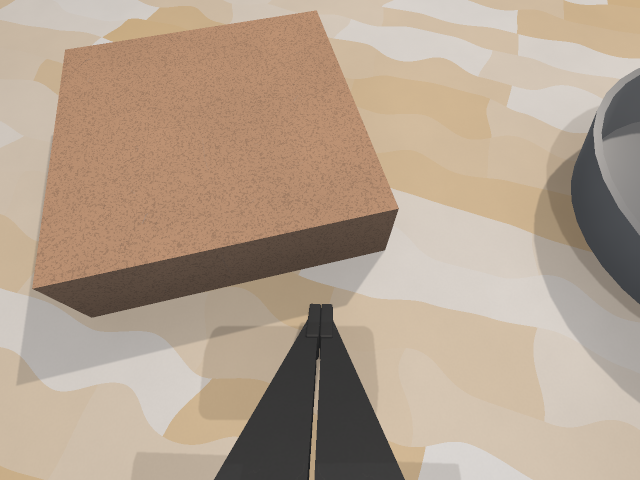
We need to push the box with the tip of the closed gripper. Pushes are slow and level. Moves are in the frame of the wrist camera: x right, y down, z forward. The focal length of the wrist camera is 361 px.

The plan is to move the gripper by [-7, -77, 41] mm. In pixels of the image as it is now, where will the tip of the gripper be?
[307, 156]

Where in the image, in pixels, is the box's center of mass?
[217, 145]

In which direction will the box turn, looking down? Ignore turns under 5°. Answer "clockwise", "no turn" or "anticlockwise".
anticlockwise
